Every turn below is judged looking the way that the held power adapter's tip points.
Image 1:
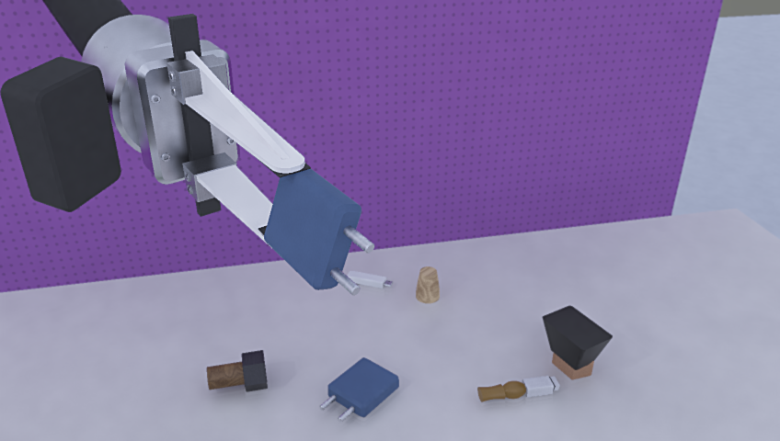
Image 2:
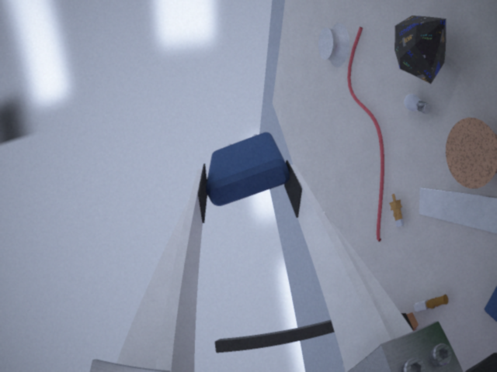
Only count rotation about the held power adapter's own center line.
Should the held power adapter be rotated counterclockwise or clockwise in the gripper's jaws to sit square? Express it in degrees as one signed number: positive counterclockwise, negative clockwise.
-20
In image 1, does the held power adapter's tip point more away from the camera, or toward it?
Toward
